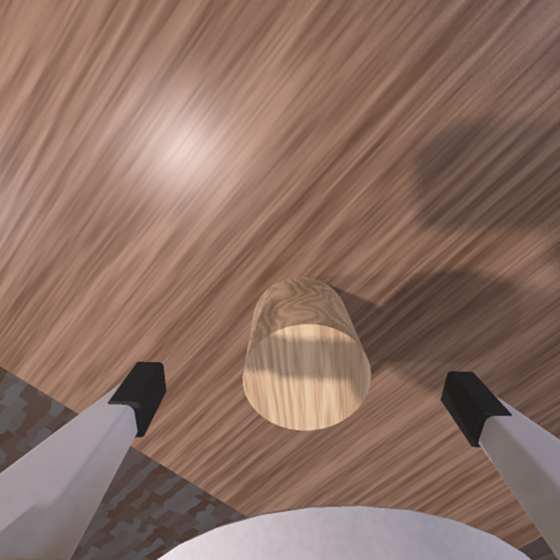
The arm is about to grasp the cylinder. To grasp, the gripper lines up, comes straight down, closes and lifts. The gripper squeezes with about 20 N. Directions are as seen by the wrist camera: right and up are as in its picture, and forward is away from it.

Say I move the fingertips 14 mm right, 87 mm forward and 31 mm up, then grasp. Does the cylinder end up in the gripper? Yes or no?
No
